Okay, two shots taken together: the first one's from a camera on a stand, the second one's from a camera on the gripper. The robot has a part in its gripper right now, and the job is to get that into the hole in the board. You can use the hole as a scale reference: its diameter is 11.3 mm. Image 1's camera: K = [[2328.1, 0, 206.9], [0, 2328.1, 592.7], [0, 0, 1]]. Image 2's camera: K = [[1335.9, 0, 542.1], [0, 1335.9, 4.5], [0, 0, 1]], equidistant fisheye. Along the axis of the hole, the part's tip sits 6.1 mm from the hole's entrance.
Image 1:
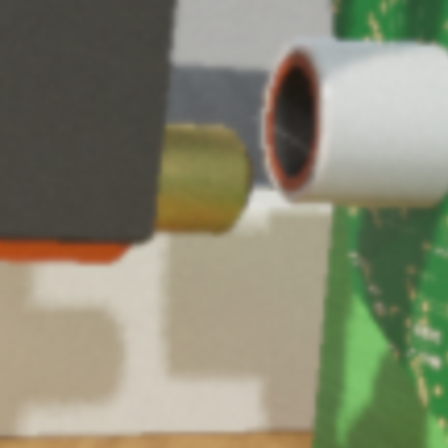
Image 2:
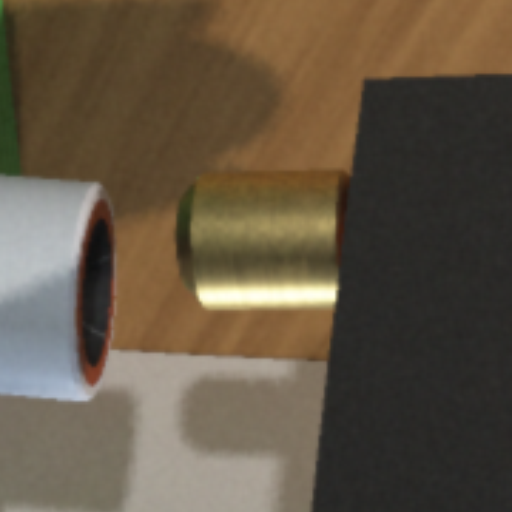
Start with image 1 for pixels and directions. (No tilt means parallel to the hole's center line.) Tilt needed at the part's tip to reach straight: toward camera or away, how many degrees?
Toward, 7°

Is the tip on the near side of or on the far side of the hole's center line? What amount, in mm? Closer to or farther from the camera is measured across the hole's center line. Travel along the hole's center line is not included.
Far side, 0.1 mm
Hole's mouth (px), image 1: (293,122)
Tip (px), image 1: (234,182)
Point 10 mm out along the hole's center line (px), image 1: (200,118)
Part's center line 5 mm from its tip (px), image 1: (191,180)
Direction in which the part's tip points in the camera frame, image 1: [0.87, -0.04, 0.48]
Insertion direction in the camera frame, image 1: [0.93, -0.04, 0.36]
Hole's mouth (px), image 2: (97,292)
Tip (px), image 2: (187,241)
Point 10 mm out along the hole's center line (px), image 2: (228,302)
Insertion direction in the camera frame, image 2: [-0.99, -0.06, -0.12]
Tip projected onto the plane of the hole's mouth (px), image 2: (110,235)
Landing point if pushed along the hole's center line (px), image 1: (290,183)
